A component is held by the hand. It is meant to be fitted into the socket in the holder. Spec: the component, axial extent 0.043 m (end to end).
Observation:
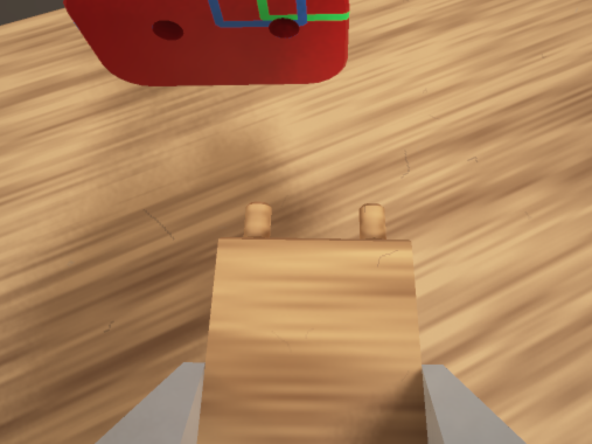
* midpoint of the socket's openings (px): [225, 29]
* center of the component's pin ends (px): [315, 205]
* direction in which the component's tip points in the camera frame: [0.01, -0.88, 0.48]
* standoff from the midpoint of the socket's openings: 25 mm
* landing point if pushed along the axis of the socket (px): [315, 92]
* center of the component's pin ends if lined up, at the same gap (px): [208, 156]
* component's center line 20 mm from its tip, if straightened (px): [314, 325]

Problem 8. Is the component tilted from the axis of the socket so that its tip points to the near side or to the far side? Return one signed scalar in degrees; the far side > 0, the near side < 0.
-4

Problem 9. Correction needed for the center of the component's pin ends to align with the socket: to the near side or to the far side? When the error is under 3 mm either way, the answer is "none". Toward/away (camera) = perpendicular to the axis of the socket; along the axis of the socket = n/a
near side

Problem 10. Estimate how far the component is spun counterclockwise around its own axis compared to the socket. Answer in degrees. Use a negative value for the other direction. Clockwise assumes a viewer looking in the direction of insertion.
-2
